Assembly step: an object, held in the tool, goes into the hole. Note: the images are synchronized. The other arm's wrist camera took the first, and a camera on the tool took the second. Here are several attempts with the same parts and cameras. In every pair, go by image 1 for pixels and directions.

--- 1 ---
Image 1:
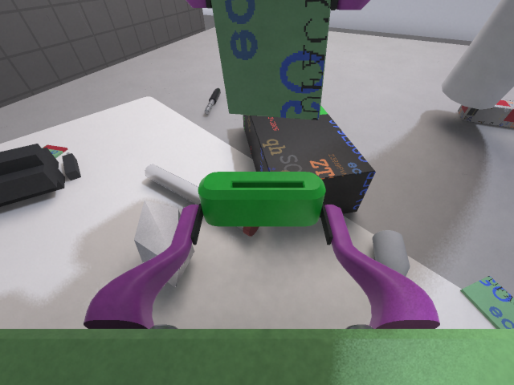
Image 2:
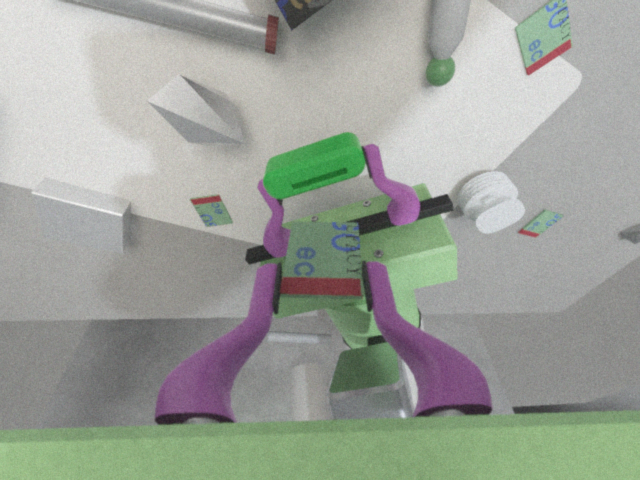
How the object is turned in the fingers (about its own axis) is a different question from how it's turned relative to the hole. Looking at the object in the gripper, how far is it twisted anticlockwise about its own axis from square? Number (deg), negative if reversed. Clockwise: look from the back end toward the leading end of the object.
0.0
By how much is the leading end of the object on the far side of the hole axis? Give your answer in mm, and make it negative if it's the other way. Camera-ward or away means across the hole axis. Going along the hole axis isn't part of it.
-3.1
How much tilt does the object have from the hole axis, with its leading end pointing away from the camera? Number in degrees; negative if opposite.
-0.4
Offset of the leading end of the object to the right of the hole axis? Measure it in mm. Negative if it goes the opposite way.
0.9
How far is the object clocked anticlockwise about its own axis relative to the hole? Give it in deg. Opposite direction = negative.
-18.4
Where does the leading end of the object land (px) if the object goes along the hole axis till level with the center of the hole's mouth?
(270, 190)

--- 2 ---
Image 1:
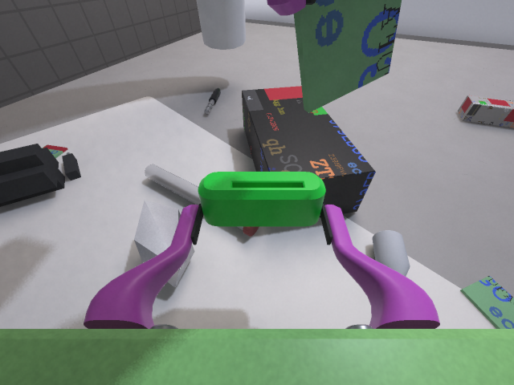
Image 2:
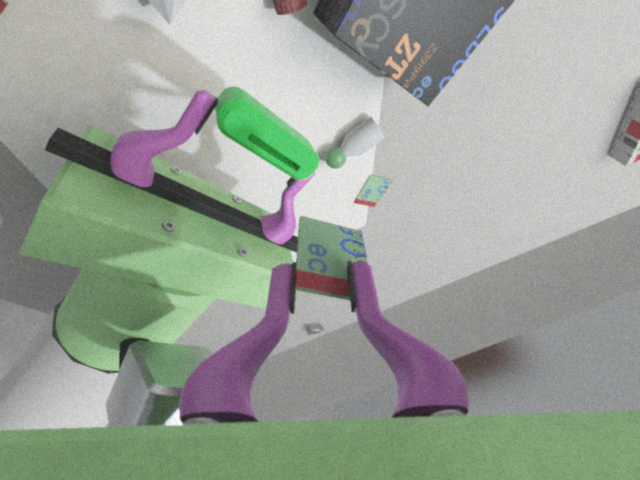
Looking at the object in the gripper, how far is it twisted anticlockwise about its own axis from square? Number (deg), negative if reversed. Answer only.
-19.5
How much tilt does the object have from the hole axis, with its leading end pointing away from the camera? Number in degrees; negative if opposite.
11.2
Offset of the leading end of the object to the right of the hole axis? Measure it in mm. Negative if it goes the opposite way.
19.4
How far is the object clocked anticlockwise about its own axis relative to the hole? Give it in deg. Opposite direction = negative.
24.3
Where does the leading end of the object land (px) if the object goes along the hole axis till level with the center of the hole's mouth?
(324, 186)
